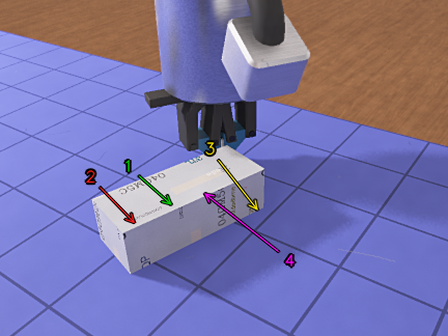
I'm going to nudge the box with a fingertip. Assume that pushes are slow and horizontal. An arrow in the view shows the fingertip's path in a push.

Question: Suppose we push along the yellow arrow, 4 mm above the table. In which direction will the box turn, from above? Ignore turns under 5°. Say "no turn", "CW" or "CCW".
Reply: CW
